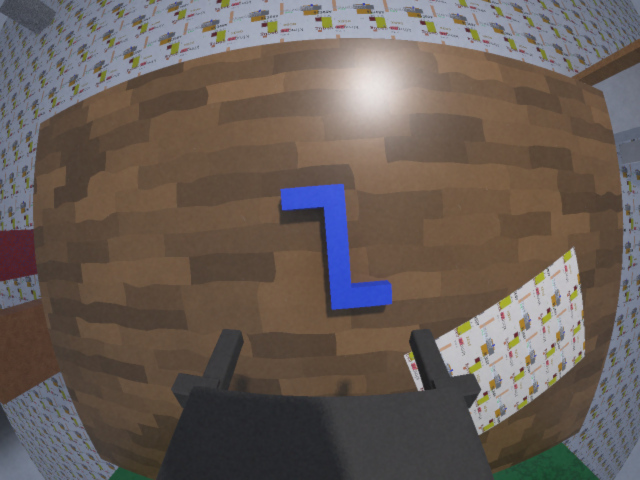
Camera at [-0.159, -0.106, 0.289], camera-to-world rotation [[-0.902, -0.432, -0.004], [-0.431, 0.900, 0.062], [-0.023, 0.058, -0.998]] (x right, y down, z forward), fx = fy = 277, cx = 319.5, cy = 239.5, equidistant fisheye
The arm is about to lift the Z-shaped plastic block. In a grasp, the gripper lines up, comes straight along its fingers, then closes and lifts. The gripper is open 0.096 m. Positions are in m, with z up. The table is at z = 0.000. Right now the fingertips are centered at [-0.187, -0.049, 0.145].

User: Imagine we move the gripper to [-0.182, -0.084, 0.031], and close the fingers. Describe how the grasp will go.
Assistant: The fingers miss it, and close on air.
